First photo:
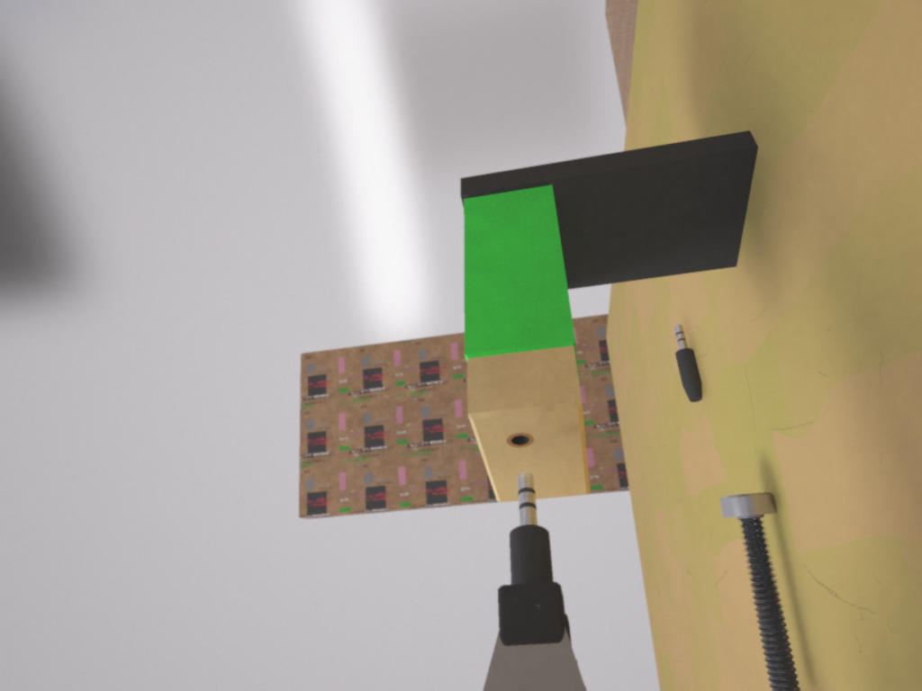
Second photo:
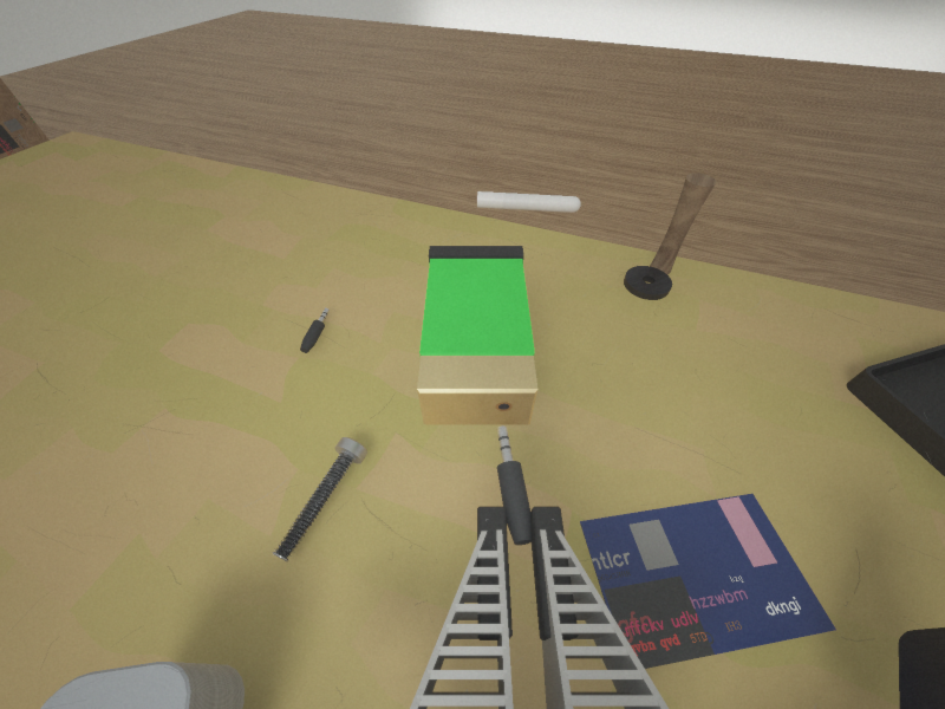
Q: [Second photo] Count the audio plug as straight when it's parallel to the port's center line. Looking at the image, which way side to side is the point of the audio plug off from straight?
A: Left

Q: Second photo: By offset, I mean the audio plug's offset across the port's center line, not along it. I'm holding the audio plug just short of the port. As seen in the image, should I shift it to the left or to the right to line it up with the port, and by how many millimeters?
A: To the right, 1.2 mm

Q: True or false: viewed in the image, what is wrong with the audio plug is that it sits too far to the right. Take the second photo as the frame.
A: False
